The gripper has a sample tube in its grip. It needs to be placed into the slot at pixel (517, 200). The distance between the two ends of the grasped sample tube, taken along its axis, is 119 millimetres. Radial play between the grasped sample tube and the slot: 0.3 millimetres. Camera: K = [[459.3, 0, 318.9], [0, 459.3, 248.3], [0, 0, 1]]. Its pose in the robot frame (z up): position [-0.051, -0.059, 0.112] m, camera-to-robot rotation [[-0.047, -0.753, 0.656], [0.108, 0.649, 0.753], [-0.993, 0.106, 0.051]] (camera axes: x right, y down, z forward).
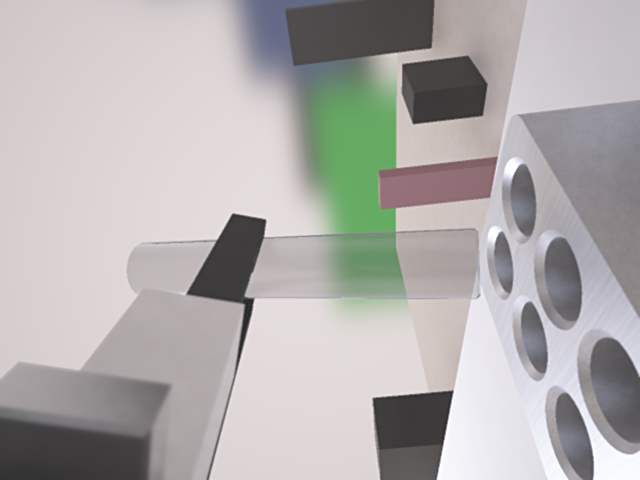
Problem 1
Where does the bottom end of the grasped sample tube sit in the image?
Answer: [479, 263]

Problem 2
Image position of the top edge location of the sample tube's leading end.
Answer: [478, 231]

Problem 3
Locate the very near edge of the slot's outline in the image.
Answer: [532, 196]

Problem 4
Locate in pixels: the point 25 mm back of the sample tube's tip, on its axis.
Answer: [394, 265]

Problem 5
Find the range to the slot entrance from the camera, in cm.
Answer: 14.9 cm

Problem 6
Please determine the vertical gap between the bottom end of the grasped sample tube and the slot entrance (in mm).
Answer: 14

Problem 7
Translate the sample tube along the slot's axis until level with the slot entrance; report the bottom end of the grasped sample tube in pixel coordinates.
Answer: [526, 258]

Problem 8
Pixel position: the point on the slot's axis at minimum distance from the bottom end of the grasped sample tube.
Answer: [471, 206]

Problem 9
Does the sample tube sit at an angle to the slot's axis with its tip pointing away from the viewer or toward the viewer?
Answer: Toward

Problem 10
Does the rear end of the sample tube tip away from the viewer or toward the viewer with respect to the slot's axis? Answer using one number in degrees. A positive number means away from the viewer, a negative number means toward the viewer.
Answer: +16

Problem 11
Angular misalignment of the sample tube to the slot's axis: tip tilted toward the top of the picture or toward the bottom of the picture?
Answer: Down

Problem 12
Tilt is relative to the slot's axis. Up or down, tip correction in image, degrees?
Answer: Up 4°

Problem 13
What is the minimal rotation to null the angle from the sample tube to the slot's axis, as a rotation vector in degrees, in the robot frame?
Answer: [10, -14, 0]

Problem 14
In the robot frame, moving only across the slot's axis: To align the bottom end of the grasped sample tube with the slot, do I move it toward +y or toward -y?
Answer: -y

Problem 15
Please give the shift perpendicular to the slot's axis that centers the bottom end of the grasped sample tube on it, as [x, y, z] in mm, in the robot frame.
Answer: [14.5, -9.6, 0.0]

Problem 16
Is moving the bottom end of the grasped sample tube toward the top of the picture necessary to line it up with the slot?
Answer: Yes

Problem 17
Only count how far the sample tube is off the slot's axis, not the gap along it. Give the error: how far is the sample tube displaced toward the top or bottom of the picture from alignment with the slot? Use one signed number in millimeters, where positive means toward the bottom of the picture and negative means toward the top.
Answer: +17 mm

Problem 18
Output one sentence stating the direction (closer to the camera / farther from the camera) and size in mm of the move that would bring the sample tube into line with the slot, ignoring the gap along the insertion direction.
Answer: Move it 2 mm farther from the camera.

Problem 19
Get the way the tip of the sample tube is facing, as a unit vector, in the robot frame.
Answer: [-0.24, -0.17, -0.96]
